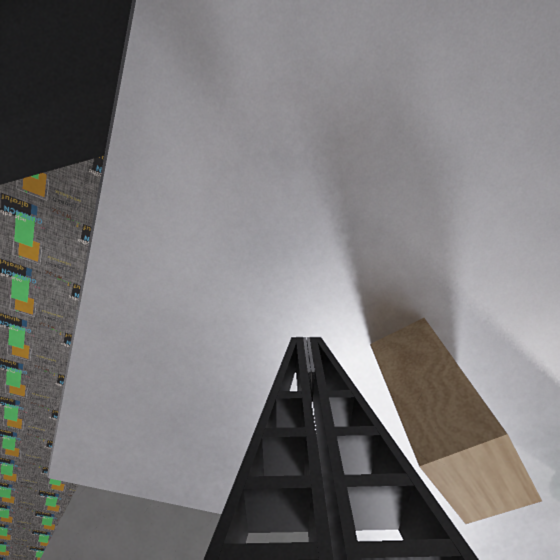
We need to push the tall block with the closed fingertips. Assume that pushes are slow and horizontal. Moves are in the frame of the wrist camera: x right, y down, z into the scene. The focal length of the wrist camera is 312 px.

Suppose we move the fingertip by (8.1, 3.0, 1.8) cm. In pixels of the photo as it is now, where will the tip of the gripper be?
(499, 415)

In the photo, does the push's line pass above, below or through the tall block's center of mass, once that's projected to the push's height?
Above it

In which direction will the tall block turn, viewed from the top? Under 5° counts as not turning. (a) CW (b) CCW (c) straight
a

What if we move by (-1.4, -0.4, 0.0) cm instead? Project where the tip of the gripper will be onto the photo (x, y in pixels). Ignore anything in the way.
(266, 341)

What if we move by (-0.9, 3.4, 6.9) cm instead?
(280, 383)
